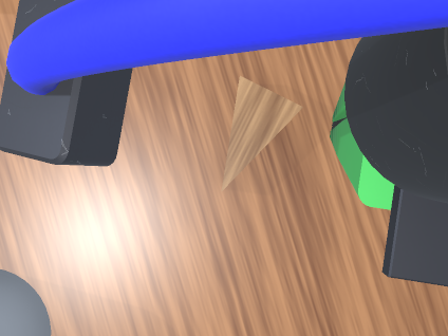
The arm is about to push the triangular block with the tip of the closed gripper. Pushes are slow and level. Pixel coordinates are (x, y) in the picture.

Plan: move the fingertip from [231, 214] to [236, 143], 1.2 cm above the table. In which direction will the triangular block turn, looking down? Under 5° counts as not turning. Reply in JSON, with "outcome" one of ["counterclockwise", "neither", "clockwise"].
{"outcome": "clockwise"}
